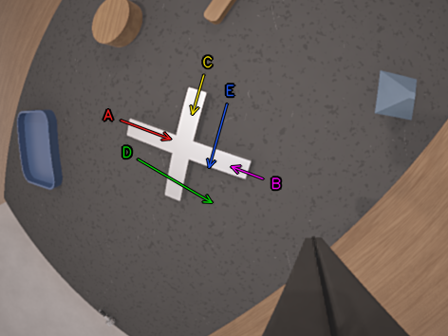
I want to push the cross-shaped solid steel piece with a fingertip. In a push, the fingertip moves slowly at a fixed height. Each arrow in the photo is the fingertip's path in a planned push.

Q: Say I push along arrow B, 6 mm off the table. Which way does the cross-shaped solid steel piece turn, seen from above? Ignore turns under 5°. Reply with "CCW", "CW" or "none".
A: none
